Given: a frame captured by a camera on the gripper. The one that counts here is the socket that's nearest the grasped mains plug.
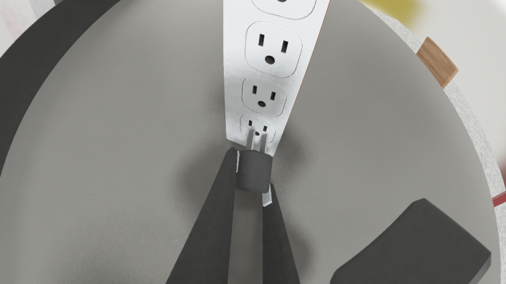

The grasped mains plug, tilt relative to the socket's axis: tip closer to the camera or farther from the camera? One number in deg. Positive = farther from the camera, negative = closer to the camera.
-13
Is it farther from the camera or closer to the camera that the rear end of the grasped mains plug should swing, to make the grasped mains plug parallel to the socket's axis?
Closer
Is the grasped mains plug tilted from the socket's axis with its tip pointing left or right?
Left
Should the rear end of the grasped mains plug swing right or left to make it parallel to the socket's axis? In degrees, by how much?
16° left
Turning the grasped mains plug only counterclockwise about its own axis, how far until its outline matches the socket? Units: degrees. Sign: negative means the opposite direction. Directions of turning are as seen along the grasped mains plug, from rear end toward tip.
35
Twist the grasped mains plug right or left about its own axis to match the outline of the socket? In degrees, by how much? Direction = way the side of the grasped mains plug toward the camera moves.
35° left
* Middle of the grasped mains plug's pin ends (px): (255, 133)
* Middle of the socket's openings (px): (257, 129)
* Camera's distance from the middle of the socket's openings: 16.1 cm
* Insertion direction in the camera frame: [0.36, -0.78, 0.50]
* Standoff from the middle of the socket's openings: 5 mm
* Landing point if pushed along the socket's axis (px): (257, 128)
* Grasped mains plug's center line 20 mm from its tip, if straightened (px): (245, 153)
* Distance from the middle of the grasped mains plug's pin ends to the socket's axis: 1 mm
